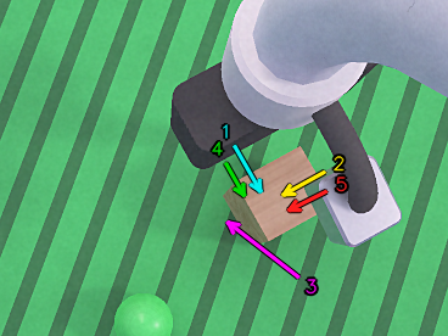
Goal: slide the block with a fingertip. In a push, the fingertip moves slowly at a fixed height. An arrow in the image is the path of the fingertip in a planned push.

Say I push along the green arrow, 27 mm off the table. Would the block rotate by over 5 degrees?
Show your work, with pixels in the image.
The push goes from (226, 163) to (243, 195).
In the image, it goes mostly down.
The center of mass is at (273, 199).
The push's line passes left of the center of mass.
Pushing down, left of the center of mass, turns it counterclockwise.
Answer: Yes.
